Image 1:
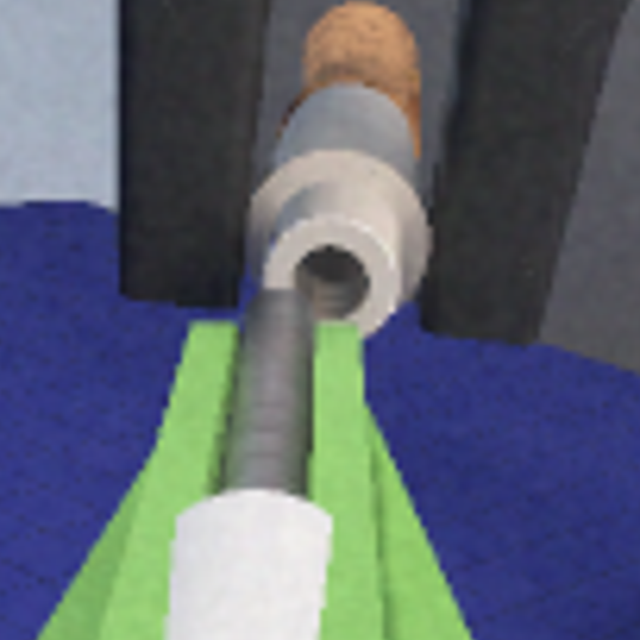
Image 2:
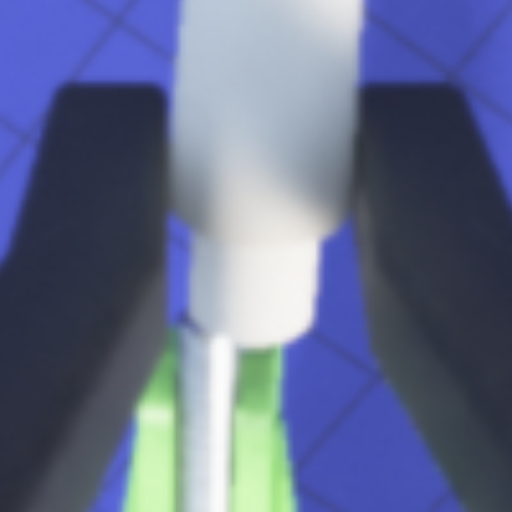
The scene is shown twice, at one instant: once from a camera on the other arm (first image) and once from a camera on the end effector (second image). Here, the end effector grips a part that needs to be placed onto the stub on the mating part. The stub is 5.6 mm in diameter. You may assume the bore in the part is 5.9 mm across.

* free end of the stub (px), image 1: (279, 321)
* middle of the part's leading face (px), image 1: (330, 283)
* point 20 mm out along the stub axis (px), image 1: (286, 246)
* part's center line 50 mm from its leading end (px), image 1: (350, 133)
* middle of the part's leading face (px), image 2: (249, 312)
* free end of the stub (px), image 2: (208, 318)
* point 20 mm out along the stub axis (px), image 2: (211, 110)
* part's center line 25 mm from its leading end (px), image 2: (268, 45)
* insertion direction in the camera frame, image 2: [0.00, 0.88, 0.47]
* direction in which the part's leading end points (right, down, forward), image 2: [-0.04, 0.88, 0.48]
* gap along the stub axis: 2.3 mm
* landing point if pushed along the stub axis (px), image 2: (249, 335)
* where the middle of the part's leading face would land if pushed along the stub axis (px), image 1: (330, 293)
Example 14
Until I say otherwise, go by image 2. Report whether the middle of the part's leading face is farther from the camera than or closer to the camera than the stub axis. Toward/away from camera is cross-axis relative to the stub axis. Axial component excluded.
closer
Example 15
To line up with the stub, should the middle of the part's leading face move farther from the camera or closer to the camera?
farther
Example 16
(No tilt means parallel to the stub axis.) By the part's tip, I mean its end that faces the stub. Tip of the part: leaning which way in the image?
Left
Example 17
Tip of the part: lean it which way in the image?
Right
